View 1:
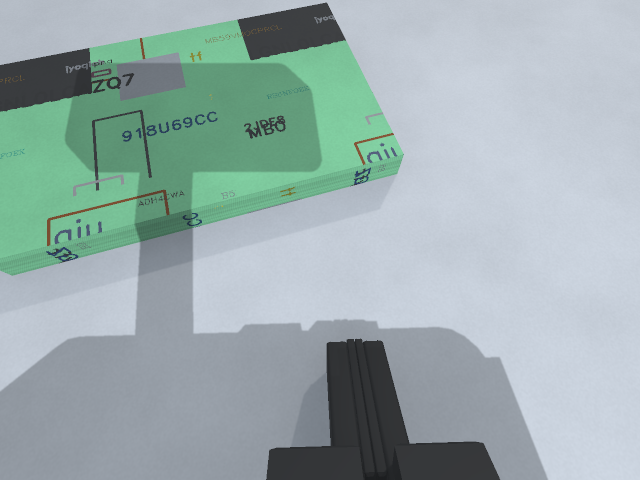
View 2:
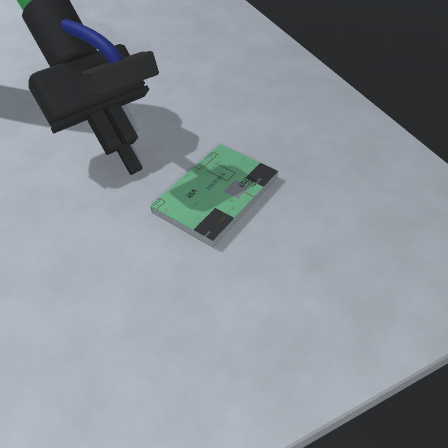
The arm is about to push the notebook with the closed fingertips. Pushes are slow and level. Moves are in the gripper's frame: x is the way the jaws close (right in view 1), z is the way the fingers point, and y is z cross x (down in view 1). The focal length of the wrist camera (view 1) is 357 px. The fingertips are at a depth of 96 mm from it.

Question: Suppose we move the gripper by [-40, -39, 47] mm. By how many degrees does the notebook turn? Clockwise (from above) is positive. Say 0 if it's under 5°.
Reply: 0
